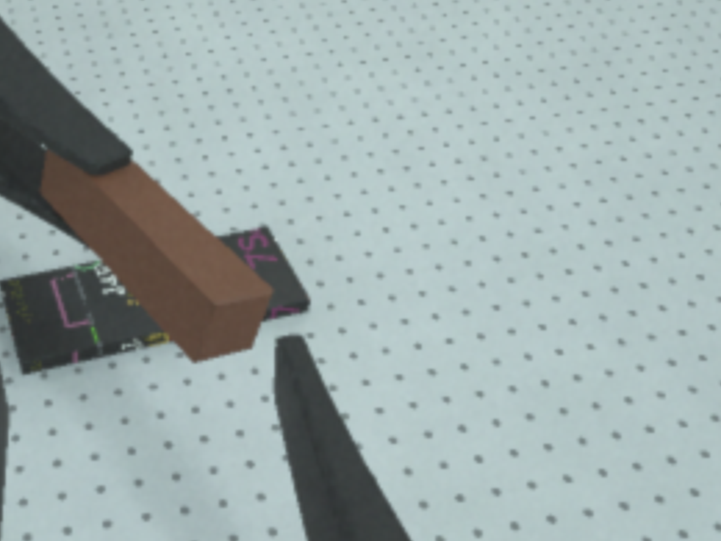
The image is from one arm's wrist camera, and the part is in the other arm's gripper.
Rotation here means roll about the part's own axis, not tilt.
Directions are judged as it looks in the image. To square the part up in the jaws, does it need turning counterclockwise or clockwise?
counterclockwise

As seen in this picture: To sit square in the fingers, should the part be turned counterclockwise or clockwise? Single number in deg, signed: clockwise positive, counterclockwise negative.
-10

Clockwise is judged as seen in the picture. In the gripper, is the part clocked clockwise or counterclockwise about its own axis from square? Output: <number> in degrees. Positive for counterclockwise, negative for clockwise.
-10
